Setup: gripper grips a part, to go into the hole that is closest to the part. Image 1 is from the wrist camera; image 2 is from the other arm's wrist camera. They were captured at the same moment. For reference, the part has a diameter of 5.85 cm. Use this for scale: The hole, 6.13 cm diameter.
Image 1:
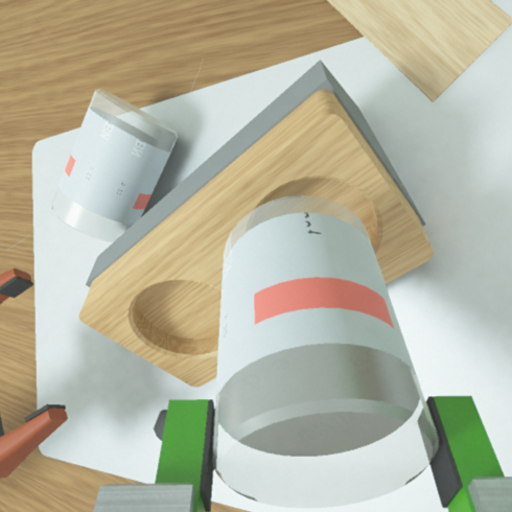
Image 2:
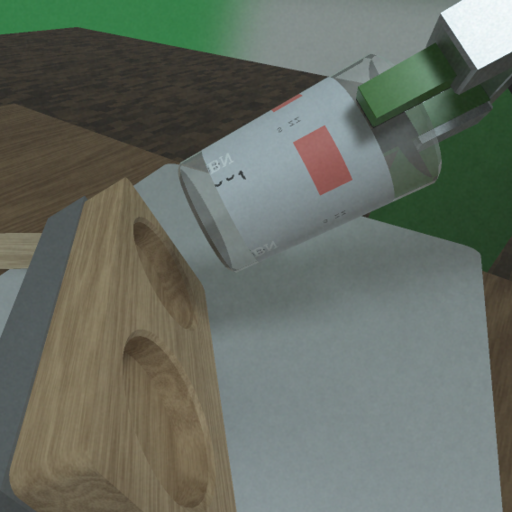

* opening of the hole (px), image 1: (313, 239)
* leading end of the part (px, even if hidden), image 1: (296, 257)
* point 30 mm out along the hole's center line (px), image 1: (319, 281)
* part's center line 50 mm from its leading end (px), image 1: (310, 354)
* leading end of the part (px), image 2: (205, 219)
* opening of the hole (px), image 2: (167, 272)
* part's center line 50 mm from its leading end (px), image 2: (309, 165)
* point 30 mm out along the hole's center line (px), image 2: (220, 246)
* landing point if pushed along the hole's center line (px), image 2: (149, 248)
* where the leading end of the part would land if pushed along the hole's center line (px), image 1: (292, 215)

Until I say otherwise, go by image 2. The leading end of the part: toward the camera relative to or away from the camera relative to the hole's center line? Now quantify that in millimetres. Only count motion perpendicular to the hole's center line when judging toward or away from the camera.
toward, 8.0 mm

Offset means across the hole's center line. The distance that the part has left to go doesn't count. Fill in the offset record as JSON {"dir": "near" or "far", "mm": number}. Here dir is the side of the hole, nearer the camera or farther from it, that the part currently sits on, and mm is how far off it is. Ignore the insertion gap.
{"dir": "near", "mm": 8.0}

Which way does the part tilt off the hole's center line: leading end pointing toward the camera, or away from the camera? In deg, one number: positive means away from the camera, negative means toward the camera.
-1

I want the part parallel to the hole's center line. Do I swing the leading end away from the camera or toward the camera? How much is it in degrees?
away, 1°

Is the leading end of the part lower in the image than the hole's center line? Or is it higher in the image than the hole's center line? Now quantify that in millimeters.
higher, 15.2 mm
